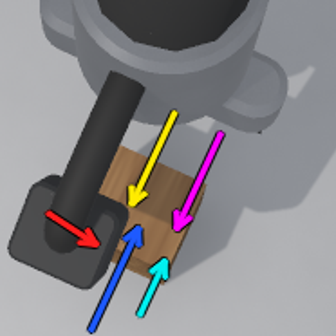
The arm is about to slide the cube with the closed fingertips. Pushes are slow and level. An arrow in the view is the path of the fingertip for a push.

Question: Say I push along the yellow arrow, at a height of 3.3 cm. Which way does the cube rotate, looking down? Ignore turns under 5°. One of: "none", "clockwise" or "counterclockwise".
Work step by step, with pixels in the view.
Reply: The push goes from (174, 113) to (132, 203).
In the view, it goes mostly down.
The center of mass is at (141, 216). Projected to the push's height, it's at (142, 211).
The push's line passes left of the center of mass.
Pushing down, left of the center of mass, turns it counterclockwise.
Answer: counterclockwise
